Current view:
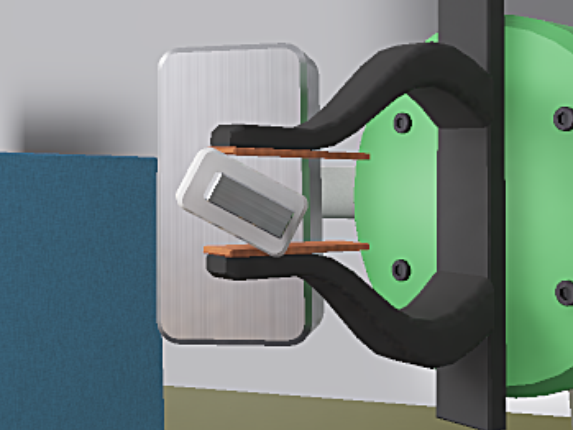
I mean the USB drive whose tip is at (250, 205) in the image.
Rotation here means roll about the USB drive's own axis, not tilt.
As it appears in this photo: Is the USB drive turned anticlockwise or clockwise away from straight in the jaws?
Clockwise
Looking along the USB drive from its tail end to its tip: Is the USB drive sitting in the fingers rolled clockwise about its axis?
No
